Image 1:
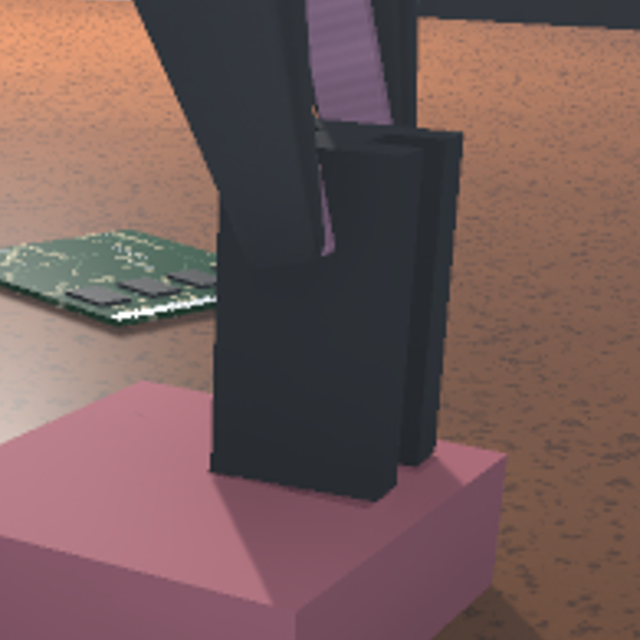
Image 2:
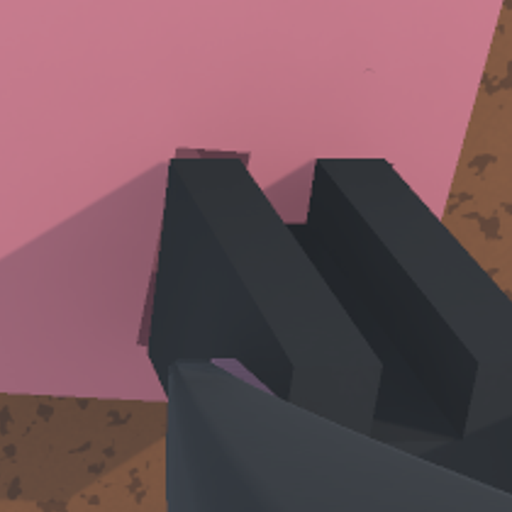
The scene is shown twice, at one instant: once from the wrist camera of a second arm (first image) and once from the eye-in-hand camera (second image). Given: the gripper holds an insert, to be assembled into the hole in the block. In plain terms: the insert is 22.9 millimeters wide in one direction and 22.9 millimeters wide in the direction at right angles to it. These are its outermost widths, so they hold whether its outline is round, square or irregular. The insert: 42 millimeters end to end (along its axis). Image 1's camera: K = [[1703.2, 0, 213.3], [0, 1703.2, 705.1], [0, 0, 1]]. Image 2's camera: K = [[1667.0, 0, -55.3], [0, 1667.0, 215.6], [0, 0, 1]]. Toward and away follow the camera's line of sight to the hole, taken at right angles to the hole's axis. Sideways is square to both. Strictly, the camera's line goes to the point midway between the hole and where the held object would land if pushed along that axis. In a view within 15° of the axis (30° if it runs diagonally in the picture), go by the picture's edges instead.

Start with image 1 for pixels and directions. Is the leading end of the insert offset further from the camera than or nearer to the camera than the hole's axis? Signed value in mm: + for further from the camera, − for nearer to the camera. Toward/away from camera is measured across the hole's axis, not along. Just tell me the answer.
0
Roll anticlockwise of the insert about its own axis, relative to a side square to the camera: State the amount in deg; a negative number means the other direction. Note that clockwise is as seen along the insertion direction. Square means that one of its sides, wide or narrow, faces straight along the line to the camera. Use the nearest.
-21
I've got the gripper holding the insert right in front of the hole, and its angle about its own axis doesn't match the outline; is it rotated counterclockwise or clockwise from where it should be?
It's rotated 4° counterclockwise from where it should be.
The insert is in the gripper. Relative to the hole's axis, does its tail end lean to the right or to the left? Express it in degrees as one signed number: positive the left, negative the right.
0
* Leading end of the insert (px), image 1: (325, 462)
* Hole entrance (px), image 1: (325, 465)
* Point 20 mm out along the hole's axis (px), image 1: (334, 315)
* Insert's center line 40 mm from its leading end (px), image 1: (344, 148)
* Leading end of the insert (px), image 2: (263, 257)
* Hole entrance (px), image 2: (262, 256)
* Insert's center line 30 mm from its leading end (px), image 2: (360, 409)
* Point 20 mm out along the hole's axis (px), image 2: (320, 352)
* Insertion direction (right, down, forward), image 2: [-0.10, -0.44, 0.89]
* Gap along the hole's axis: 0 mm
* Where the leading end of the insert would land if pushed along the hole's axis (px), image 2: (262, 256)
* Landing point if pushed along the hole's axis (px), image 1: (325, 465)
